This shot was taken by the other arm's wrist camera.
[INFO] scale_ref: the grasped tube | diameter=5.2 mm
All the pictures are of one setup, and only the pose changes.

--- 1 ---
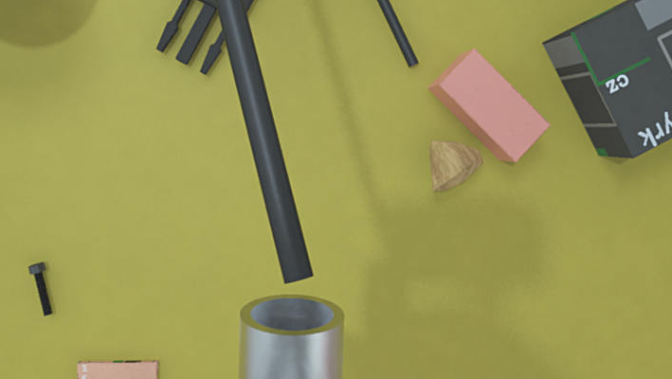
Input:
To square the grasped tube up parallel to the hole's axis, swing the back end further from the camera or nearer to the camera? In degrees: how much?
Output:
Nearer, 15 degrees
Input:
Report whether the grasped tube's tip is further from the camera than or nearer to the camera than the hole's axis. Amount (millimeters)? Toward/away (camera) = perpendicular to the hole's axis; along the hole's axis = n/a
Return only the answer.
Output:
Further, 1.3 mm
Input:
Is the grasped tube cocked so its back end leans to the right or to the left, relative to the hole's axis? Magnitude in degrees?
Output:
Left, 16 degrees
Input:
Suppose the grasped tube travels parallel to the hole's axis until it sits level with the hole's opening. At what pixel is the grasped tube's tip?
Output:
(298, 310)

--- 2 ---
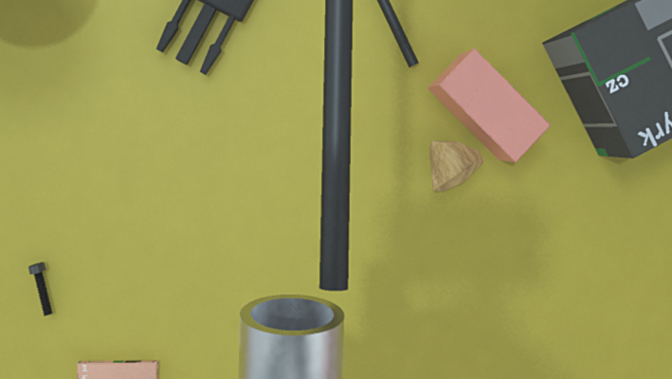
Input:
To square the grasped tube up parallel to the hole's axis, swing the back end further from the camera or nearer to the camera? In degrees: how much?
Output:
Nearer, 9 degrees
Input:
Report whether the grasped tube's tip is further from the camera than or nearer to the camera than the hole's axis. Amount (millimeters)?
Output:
Further, 5.6 mm
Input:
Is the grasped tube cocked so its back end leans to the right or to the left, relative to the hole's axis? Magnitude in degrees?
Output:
0 degrees
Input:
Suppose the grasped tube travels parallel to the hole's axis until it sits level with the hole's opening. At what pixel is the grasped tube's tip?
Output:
(333, 302)

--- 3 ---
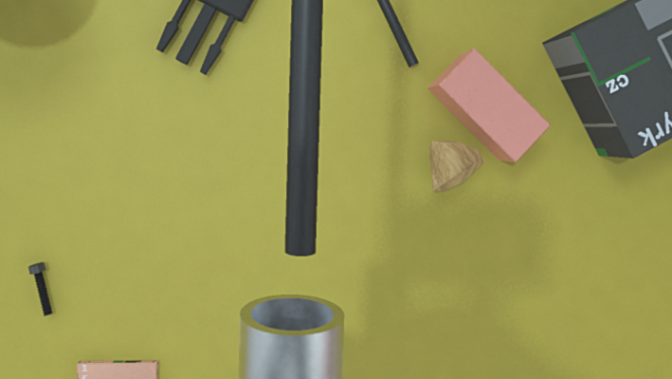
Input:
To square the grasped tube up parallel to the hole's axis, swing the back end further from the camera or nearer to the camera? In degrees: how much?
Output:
0 degrees
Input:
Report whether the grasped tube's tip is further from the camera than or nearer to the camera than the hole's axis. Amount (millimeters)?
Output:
Nearer, 1.1 mm
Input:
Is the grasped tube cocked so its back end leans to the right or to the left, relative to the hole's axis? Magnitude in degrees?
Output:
0 degrees
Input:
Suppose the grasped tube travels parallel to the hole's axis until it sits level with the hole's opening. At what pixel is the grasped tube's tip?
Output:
(298, 316)

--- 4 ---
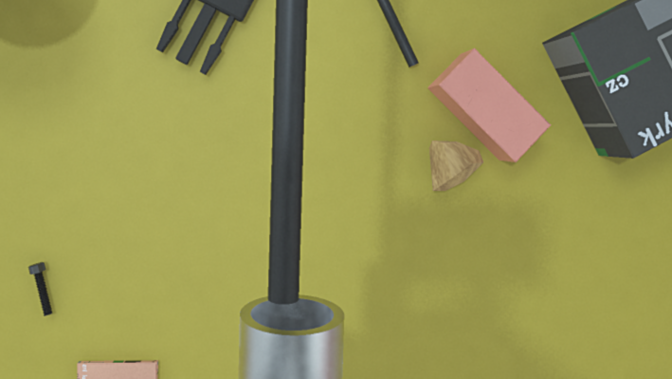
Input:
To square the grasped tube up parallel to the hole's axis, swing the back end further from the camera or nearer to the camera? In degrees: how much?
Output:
0 degrees
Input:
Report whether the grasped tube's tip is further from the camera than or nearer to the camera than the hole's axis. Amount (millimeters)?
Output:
Nearer, 1.6 mm
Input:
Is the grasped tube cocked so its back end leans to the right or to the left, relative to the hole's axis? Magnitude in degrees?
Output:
0 degrees
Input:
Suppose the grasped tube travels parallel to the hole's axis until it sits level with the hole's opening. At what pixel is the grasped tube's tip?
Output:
(282, 317)

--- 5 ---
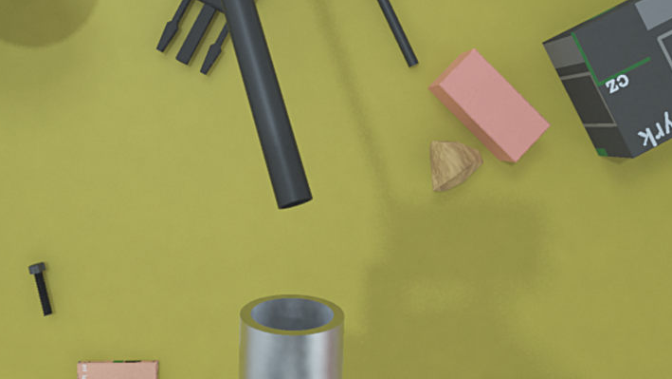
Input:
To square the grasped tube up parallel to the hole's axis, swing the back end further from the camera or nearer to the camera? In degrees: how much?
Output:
Nearer, 22 degrees
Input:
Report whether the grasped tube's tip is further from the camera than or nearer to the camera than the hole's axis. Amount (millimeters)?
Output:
Nearer, 14.8 mm
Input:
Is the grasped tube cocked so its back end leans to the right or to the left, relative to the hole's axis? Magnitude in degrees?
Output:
Left, 18 degrees
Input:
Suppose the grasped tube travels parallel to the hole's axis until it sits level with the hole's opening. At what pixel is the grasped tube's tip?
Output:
(291, 353)

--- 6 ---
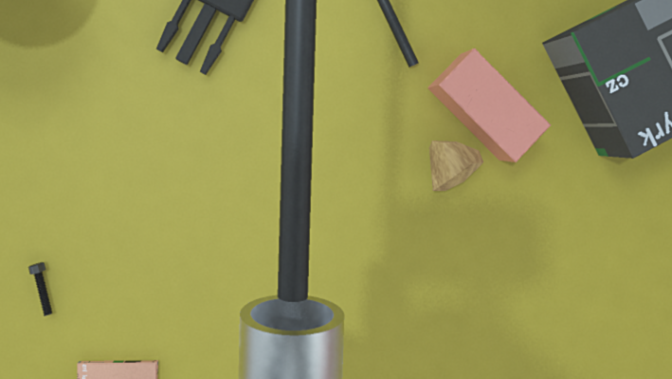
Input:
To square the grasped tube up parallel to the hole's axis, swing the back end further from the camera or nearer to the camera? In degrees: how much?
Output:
0 degrees
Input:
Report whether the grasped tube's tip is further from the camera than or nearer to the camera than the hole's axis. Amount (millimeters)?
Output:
0.0 mm
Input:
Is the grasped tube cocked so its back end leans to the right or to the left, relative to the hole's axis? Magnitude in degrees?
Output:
0 degrees
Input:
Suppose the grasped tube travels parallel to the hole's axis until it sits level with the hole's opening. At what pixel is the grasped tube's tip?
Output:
(292, 313)

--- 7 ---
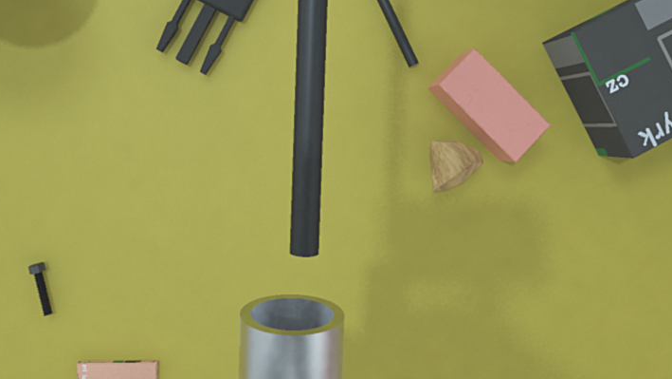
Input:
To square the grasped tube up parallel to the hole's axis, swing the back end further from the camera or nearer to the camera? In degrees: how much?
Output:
Nearer, 1 degree
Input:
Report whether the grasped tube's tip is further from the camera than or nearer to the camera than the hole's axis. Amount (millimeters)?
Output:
Further, 5.0 mm
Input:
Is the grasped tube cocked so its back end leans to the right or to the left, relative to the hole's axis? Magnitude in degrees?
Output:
0 degrees
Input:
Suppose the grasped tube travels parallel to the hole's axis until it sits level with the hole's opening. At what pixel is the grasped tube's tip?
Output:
(302, 302)

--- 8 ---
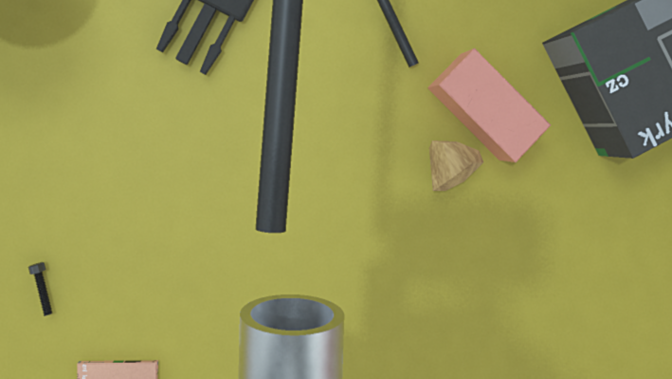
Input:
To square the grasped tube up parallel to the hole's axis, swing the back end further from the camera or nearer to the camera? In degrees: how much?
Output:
Nearer, 4 degrees
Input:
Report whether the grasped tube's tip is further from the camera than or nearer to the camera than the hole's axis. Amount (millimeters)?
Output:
Further, 1.0 mm
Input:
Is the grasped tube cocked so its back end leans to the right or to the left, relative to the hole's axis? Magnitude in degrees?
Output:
Right, 3 degrees
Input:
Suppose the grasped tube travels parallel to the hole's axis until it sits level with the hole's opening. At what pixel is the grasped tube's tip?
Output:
(268, 310)
